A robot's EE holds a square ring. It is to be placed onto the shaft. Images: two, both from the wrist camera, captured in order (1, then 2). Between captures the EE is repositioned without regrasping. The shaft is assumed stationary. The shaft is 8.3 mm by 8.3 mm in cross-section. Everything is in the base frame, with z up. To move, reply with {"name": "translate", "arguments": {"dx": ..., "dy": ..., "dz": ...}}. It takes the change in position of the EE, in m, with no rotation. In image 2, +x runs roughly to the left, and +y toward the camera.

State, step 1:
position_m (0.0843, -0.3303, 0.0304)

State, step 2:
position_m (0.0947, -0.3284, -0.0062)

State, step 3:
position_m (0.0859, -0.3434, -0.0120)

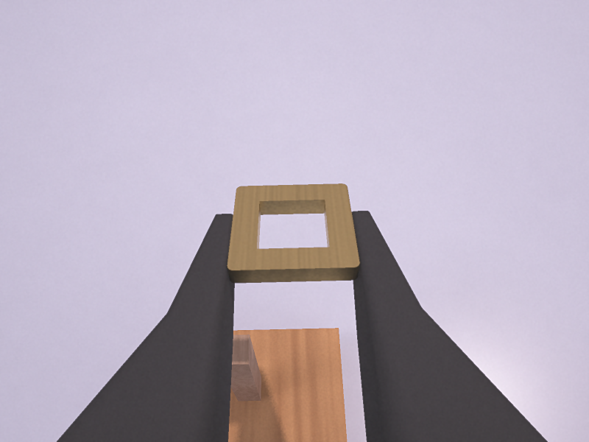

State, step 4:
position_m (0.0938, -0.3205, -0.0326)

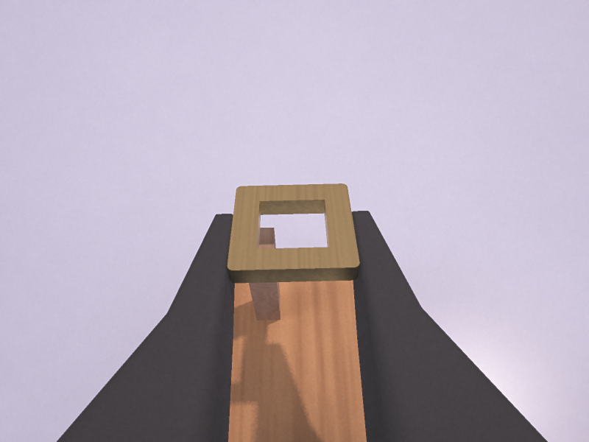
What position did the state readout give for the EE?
(0.0938, -0.3205, -0.0326)
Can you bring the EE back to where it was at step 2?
{"name": "translate", "arguments": {"dx": 0.0009, "dy": -0.0079, "dz": 0.0264}}
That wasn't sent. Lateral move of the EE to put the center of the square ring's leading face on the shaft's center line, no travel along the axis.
{"name": "translate", "arguments": {"dx": 0.0092, "dy": -0.0068, "dz": 0.0000}}
